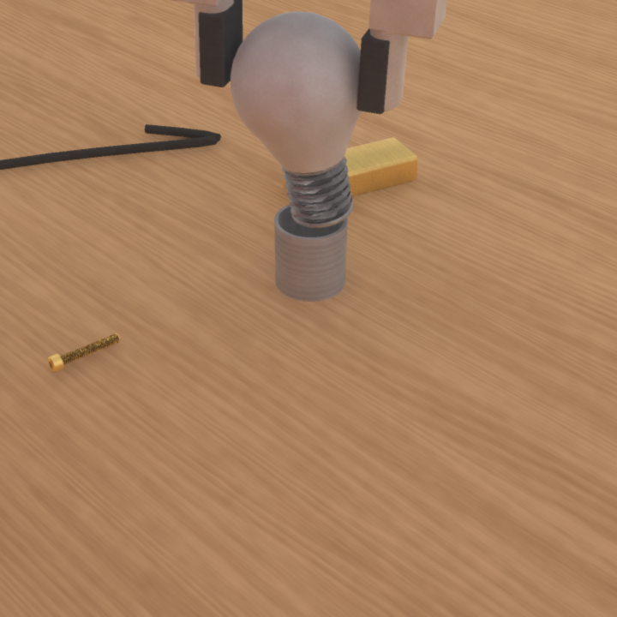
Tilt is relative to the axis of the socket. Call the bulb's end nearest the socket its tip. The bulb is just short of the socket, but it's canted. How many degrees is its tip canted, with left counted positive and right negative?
-10°

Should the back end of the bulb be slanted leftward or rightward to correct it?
It should be slanted rightward.

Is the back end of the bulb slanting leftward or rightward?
It slants leftward.

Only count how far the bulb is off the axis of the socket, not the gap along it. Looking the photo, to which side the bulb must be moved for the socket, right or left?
Left

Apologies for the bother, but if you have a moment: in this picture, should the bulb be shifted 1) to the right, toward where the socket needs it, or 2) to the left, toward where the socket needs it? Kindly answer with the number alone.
2

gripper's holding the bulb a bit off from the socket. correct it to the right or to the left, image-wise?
to the left
